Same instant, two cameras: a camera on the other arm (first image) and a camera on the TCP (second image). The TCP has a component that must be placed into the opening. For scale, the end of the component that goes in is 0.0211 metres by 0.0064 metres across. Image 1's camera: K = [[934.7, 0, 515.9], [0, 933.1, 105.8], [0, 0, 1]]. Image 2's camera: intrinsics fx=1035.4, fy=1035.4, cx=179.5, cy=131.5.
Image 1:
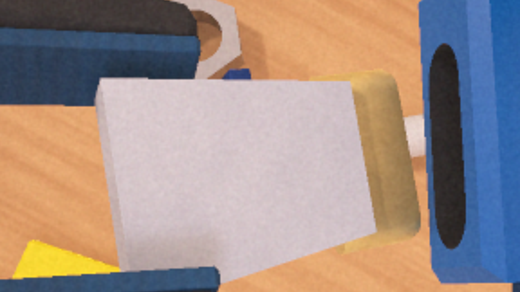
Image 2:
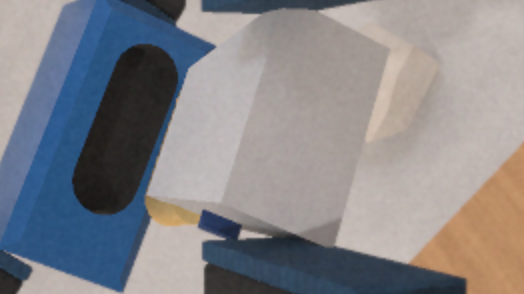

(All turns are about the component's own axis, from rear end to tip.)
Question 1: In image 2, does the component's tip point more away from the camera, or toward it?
Away

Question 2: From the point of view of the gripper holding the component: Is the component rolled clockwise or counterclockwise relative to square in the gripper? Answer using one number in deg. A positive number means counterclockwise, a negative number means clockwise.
-23.1

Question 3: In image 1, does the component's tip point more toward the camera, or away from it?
Away
